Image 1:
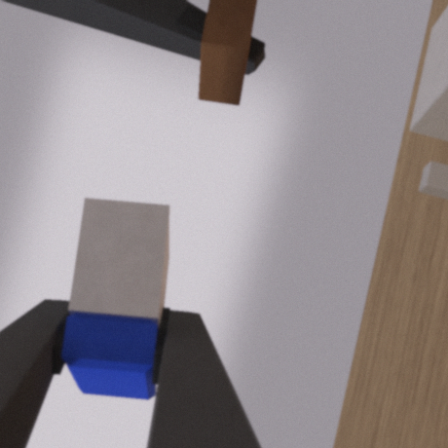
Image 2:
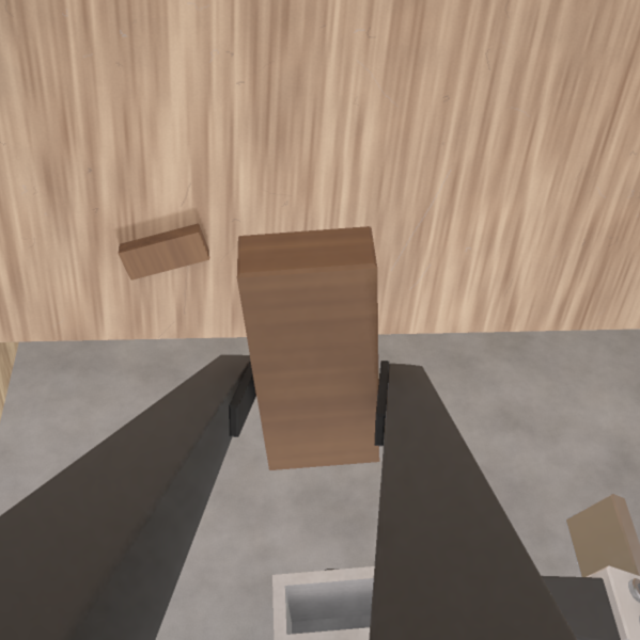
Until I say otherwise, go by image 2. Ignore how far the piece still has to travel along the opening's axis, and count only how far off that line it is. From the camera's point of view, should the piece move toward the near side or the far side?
Toward the near side.
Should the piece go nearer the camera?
Yes
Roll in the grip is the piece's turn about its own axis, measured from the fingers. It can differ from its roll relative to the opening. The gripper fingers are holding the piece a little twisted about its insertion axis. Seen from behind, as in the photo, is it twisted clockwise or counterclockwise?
Counterclockwise
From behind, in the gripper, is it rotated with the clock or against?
against
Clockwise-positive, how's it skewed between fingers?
-8.8°
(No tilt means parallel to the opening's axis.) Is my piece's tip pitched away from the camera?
No.
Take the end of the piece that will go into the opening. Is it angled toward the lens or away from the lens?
Toward the lens
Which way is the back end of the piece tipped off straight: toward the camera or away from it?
The back end is tipped away from the camera.
